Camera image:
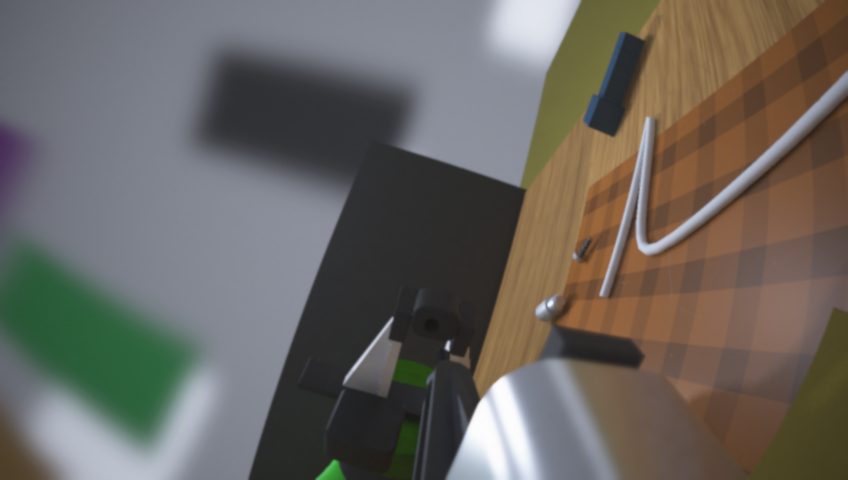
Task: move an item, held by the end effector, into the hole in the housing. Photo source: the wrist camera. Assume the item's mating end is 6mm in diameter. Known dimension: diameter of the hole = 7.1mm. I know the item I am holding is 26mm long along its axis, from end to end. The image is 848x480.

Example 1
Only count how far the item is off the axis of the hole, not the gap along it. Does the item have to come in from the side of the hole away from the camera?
Yes
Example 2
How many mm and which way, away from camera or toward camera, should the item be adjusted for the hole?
3 mm toward the camera.
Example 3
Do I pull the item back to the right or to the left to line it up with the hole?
left
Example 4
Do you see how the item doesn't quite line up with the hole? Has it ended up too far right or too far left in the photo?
It's ended up too far right.
